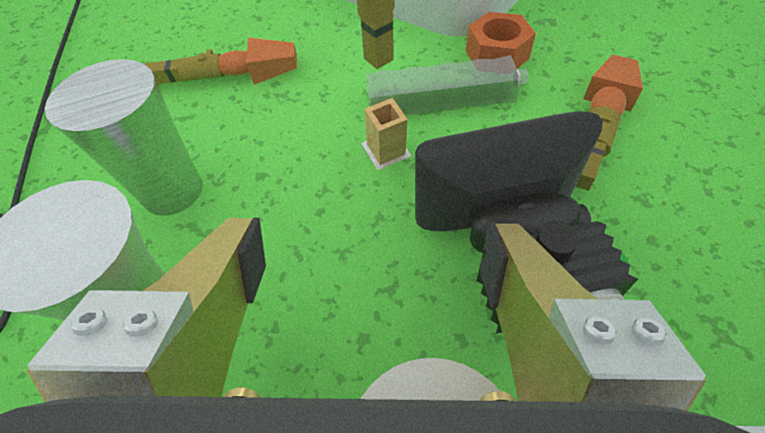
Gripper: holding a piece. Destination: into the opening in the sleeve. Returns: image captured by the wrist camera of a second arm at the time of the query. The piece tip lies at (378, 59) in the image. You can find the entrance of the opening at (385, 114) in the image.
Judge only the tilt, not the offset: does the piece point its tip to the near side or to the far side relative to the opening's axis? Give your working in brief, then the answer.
Tip at (378, 59)
10 mm back along its center line: (377, 32)
If it were straight, that would be at (378, 34)
The difference has a component of 1.6 px to the far side
At about 2.2 px/mm, that's 1.6 / 2.2 = 0.7 mm
Its rear end leans asin(0.7 / 10) = 4° that way, so its tip points to the near side
=> Near side

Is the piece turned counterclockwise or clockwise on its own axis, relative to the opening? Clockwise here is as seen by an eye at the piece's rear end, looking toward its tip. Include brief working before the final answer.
Across its tip, its midline runs from (370, 64) to (387, 55)
Matched to the opening, that would run from (368, 63) to (388, 56)
So it's rolled about 12° counterclockwise
=> Counterclockwise

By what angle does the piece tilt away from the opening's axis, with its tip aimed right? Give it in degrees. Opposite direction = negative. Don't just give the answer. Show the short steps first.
Tip at (378, 59)
10 mm back along its center line: (377, 32)
If it were straight, that would be at (378, 34)
The difference has a component of 0.7 px left
At about 3.24 px/mm, that's 0.7 / 3.24 = 0.2 mm
Its rear end leans asin(0.2 / 10) = 1° that way, so its tip points right
=> 1

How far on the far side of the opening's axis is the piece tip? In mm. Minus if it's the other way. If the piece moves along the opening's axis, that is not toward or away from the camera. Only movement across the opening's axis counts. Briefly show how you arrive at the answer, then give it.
Tip at (378, 59), opening at (385, 114)
Gap along the axis ≈ 19.9 mm
Pushed straight in, it lands at (379, 102)
Its miss has a component of 11.4 px to the far side
Scale that way ≈ 2.09 px/mm
Offset = 11.4 / 2.09 = 5.5 mm
=> 5.5
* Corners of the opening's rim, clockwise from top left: (371, 110), (390, 103), (400, 117), (381, 125)
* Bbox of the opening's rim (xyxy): [371, 103, 400, 125]
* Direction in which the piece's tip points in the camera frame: [0.03, 0.55, 0.84]
